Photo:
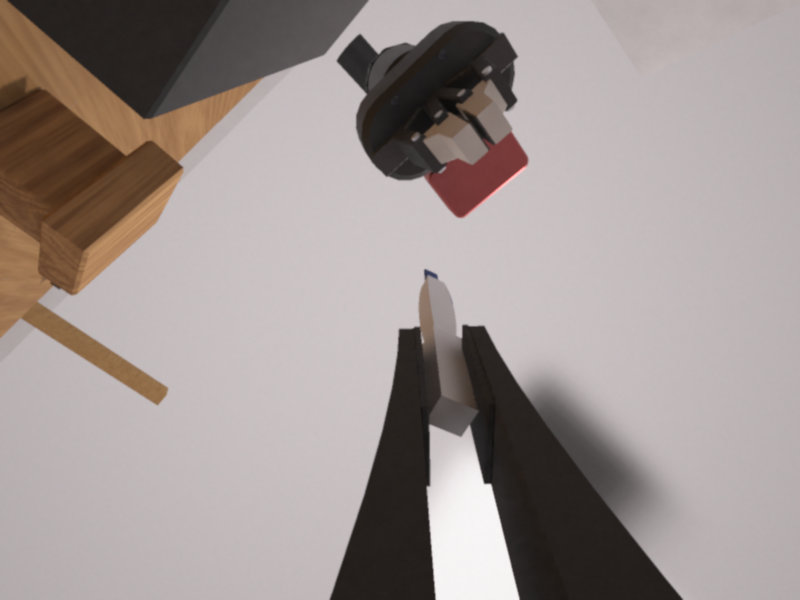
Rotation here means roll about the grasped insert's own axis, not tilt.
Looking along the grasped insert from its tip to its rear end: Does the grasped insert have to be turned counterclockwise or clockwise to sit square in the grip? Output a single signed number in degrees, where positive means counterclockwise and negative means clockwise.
-28
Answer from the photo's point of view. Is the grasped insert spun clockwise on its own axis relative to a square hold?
yes
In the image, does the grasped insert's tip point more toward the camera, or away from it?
away
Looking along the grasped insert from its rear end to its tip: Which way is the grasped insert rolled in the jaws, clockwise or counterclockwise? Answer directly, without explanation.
clockwise
